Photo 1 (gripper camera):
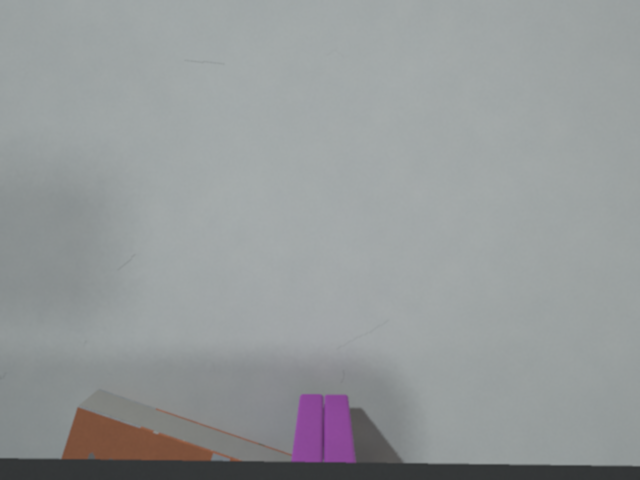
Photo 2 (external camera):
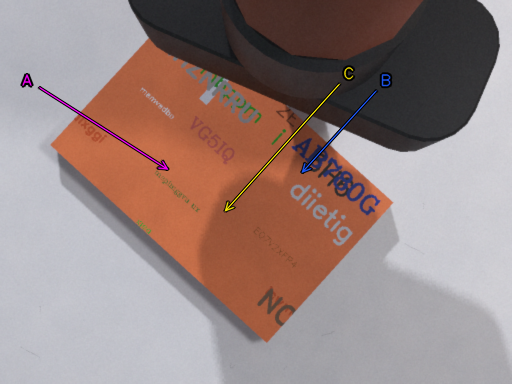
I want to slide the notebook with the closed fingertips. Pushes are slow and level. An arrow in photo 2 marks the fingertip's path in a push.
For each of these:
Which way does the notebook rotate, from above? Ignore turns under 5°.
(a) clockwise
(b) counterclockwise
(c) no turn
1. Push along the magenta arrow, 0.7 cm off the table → b
